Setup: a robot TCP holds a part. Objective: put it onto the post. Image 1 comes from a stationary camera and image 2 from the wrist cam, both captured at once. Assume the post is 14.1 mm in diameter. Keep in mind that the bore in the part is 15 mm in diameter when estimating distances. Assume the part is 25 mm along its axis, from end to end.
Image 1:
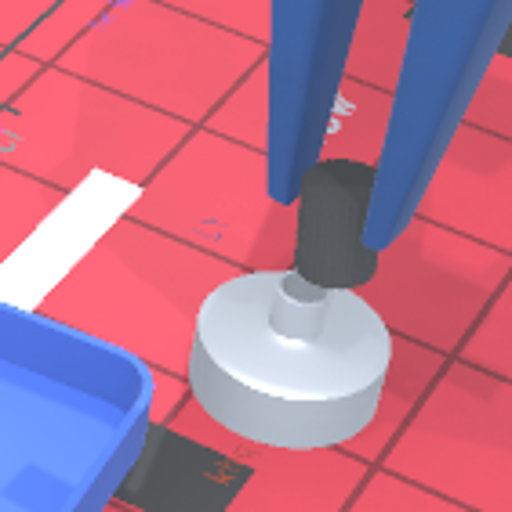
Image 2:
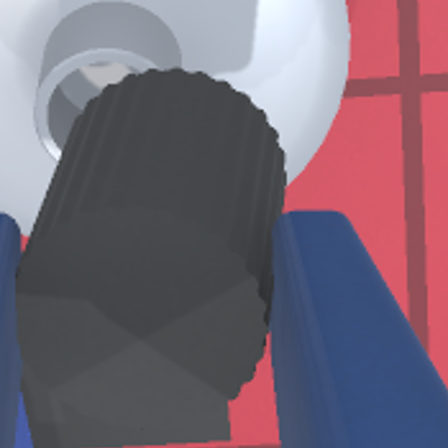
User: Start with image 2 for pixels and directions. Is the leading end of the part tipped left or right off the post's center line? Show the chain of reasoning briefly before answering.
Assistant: Leading end at (175, 168)
20 mm back along its center line: (145, 287)
If it were straight, that would be at (173, 289)
The difference has a component of 28.3 px left
At about 12.74 px/mm, that's 28.3 / 12.74 = 2.2 mm
Its tail end leans asin(2.2 / 20) = 6° that way, so its leading end points right
=> Right
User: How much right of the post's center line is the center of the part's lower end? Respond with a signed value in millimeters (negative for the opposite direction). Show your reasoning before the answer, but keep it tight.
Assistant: Leading end at (175, 168), post at (107, 117)
Gap along the axis ≈ 10.5 mm
Pushed straight on, it lands at (175, 116)
Its miss has a component of 67.9 px right
Scale that way ≈ 10.56 px/mm
Offset = 67.9 / 10.56 = 6.4 mm
=> 6.4
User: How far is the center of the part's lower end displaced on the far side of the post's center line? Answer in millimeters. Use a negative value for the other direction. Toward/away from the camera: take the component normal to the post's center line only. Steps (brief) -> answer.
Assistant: Image 2: leading end at (175, 168), post at (107, 117)
Image 1: leading end at (335, 265), post at (304, 286)
Let g be the gap along the axis, d the offset away from image 2's camera, and s the offset to the right in image 2
s ≈ 6.4 mm
In image 2 it looks 4.0 mm out along the axis: 0.45 g + 0.89 d - 0.04 s = 4.0
In image 1 it looks 6.7 mm out along the axis: 0.78 g - 0.57 d - 0.26 s = 6.7
Solving: g = 10.4 mm, d = -0.5 mm
=> -0.5
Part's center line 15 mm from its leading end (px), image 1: (340, 215)
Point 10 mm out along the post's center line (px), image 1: (311, 256)
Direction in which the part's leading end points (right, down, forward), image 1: [0.01, 0.82, 0.58]
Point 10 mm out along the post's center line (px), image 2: (103, 166)
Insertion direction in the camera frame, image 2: [0.02, -0.37, 0.93]
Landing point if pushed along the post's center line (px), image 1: (327, 297)
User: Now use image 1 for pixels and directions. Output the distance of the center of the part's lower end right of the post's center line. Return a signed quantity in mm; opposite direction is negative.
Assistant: 6.0
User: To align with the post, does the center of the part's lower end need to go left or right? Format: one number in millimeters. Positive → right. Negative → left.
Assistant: -6.0
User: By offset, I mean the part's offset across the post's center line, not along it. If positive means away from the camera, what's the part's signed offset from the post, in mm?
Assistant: -2.2 mm
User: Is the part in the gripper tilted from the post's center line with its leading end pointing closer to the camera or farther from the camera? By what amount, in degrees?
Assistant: 3° closer
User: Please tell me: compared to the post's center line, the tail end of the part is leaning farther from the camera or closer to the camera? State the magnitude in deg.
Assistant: 3° farther
